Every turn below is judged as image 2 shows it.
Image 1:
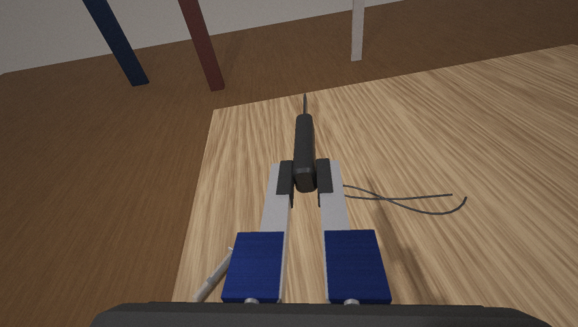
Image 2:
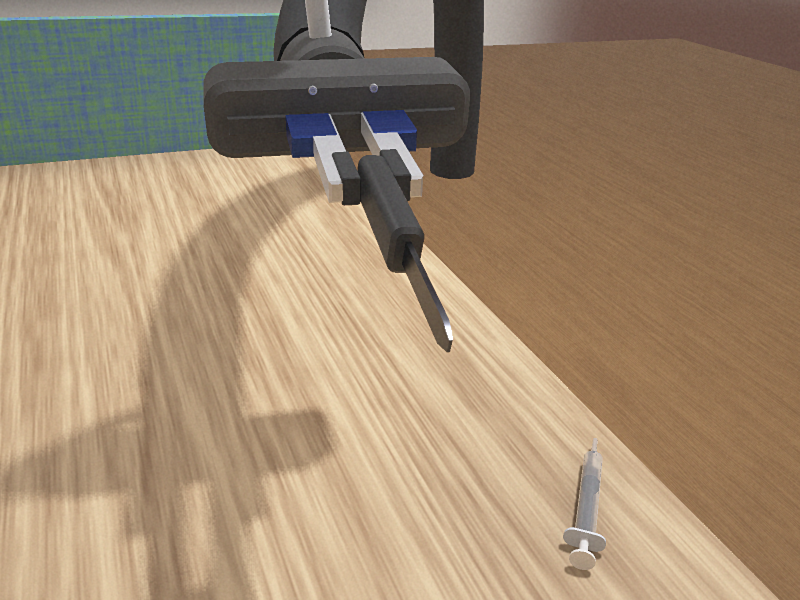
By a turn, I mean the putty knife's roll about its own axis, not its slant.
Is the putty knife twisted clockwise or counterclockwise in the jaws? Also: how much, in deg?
clockwise, 6 degrees
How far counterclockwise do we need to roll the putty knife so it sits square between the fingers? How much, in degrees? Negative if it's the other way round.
6
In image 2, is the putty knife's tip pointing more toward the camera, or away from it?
toward
